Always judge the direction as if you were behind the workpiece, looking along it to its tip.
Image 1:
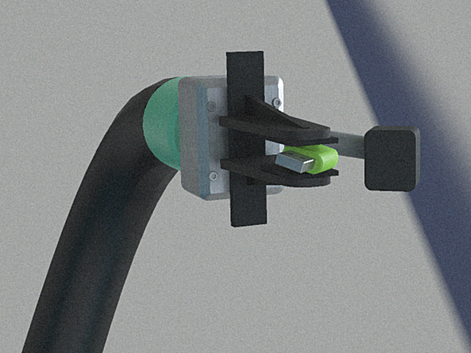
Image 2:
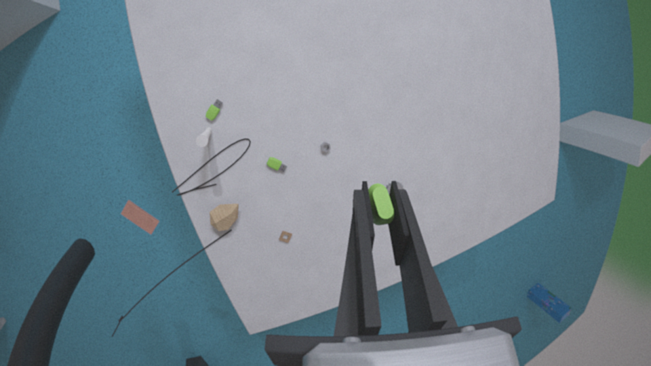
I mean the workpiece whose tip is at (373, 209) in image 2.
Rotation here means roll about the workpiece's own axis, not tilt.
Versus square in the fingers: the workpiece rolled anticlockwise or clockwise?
anticlockwise
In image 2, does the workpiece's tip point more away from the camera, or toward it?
away
